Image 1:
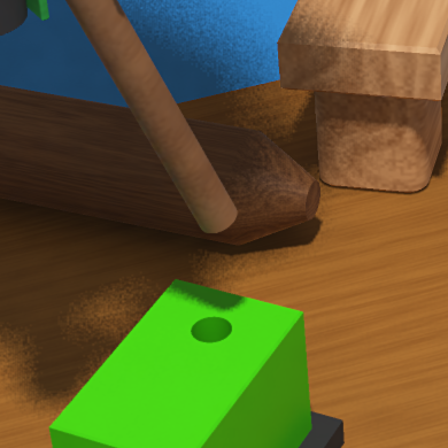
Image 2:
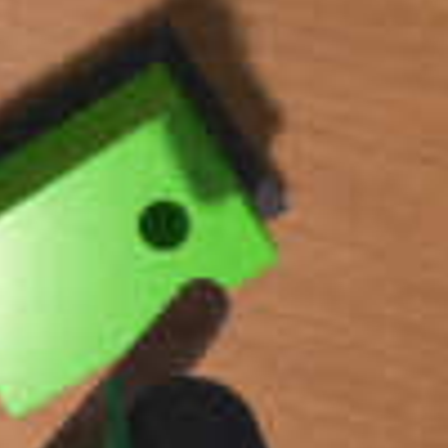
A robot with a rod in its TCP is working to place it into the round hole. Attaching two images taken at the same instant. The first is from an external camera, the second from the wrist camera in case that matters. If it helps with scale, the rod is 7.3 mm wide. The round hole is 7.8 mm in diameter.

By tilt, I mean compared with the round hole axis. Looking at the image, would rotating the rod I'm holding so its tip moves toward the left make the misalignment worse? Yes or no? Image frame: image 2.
No
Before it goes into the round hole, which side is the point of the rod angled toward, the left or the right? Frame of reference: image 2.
It's angled toward the right.
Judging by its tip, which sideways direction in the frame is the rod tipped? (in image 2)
Right
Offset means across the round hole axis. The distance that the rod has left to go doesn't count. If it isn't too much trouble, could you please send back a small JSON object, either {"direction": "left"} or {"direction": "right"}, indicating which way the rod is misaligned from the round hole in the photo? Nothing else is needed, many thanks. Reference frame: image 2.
{"direction": "right"}
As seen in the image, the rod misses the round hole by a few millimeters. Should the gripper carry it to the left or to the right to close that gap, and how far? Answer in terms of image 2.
To the left, 1.8 mm
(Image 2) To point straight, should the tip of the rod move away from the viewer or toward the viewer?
toward
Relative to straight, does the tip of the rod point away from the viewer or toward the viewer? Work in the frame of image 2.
away
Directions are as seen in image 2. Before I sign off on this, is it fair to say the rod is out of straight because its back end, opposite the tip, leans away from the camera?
No
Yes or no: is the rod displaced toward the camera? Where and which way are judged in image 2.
No
